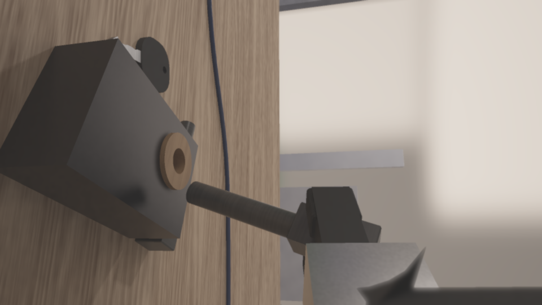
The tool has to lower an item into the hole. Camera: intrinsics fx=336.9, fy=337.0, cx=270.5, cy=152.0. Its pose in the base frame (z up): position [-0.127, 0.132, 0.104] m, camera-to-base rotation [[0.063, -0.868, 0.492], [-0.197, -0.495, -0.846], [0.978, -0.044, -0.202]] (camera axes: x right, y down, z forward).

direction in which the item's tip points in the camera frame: [-0.89, -0.22, 0.40]
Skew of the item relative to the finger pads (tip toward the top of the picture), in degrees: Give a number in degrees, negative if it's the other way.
0
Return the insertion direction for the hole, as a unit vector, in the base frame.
[0.00, 0.00, -1.00]
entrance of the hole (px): (179, 161)
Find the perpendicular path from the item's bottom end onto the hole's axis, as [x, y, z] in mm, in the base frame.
[14.9, 0.6, 0.0]
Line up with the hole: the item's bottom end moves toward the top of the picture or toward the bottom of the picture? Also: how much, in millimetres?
13.6 mm up
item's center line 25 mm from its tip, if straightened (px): (251, 191)
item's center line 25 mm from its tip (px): (244, 209)
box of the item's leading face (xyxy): [185, 181, 200, 203]
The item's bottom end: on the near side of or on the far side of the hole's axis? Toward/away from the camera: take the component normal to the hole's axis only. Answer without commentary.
near side
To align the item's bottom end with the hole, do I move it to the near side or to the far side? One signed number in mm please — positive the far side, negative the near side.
6.1
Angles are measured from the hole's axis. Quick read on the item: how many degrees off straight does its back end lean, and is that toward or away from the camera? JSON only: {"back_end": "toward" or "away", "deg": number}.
{"back_end": "toward", "deg": 12}
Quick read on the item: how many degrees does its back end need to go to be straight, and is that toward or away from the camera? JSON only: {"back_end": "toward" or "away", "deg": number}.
{"back_end": "away", "deg": 12}
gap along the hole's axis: 9.4 mm
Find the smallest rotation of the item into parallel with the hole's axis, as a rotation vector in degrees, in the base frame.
[3, 20, 0]
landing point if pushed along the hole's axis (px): (173, 192)
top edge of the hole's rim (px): (179, 148)
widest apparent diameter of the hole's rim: 26 px
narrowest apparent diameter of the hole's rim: 12 px
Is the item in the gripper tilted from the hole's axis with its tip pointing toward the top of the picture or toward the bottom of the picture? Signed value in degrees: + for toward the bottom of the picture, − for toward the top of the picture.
-16
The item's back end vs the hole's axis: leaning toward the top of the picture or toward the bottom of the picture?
down
